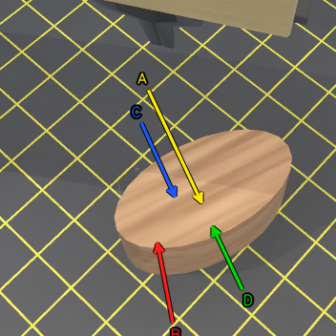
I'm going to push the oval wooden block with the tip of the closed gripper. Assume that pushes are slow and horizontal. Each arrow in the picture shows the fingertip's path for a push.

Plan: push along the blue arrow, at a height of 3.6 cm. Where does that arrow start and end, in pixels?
From [141, 123] to [174, 195]

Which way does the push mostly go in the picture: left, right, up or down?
down

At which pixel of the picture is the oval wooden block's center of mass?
[205, 203]

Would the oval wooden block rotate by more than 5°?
Yes.
